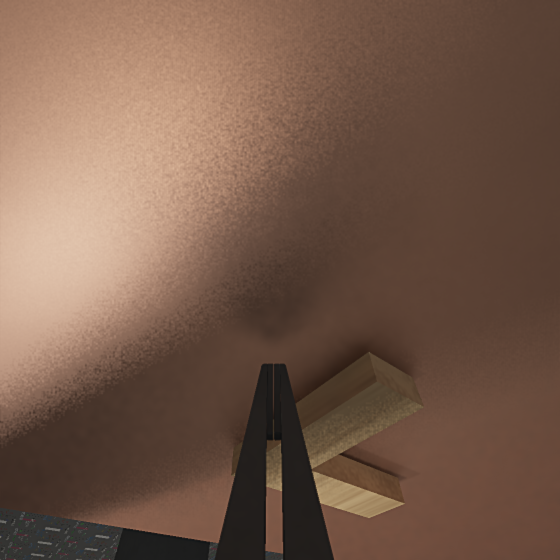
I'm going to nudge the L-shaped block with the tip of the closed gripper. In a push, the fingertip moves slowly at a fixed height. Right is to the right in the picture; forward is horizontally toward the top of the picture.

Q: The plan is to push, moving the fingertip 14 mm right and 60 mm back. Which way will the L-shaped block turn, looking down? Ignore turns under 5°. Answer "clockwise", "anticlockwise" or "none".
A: none
